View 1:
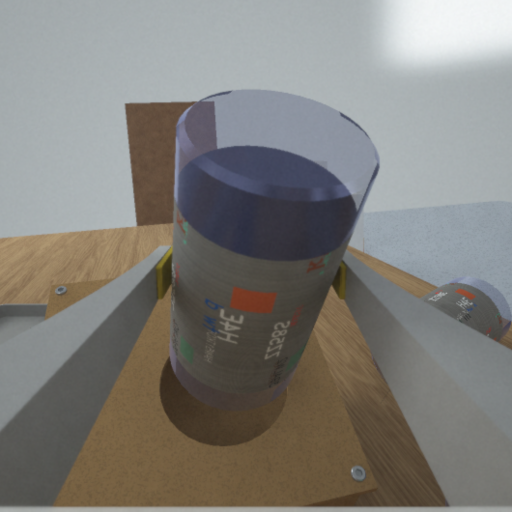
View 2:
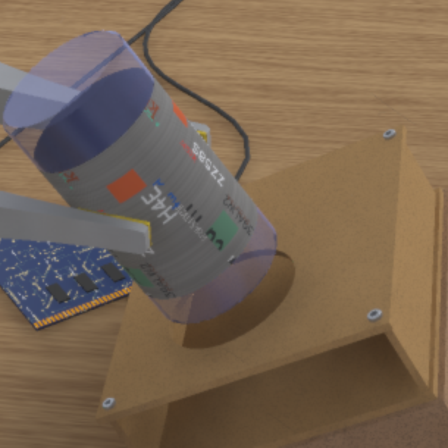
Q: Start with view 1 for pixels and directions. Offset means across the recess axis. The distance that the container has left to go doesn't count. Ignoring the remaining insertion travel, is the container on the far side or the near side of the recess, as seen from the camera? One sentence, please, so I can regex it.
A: It is on the far side.

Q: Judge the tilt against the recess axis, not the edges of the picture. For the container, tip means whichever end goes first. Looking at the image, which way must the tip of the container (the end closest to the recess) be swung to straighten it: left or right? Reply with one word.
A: right

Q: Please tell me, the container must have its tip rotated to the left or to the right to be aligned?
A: To the right.

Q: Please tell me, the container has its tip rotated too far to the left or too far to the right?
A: Too far to the left.

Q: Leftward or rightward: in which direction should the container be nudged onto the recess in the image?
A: Leftward

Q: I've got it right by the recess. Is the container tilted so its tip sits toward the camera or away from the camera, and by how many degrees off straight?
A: Tip away from the camera, 2.9°
